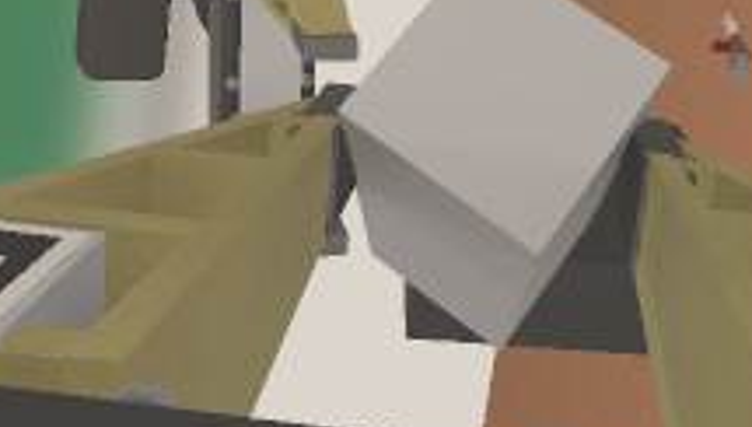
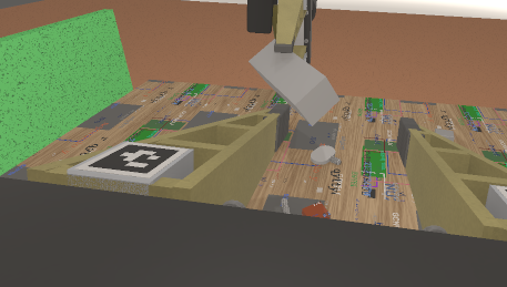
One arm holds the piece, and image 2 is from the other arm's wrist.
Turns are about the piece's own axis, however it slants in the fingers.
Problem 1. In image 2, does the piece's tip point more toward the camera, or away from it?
toward

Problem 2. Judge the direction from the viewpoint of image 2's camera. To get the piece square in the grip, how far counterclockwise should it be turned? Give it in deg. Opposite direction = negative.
-30

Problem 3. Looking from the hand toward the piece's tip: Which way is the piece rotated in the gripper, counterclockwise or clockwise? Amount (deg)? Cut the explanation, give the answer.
clockwise, 30°
